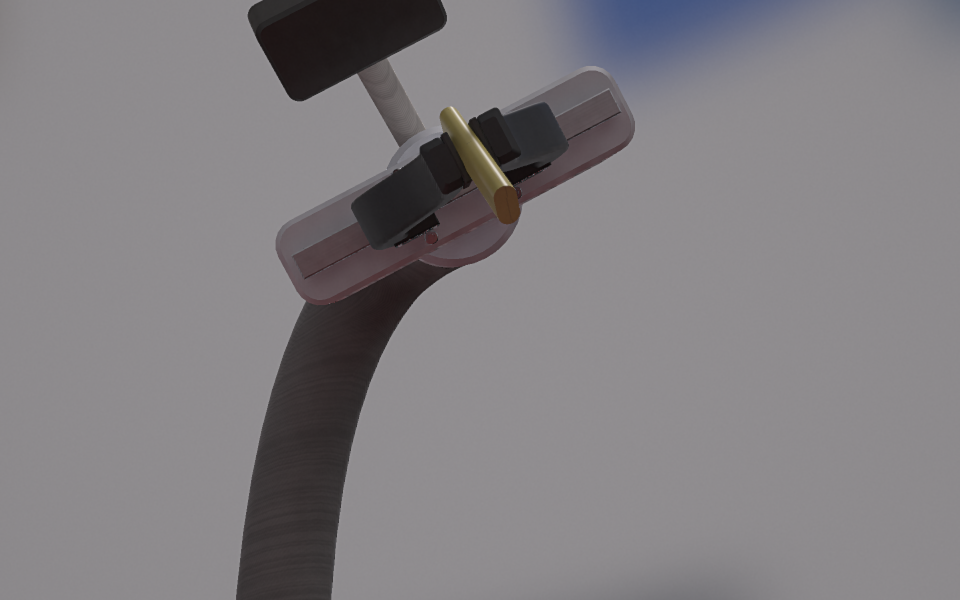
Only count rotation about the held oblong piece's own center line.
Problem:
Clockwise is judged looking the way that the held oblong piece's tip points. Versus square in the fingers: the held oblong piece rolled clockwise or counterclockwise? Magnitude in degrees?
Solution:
Counterclockwise, 10°

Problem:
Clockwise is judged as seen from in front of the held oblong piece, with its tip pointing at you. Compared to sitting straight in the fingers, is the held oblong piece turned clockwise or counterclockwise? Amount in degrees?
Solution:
Clockwise, 10°
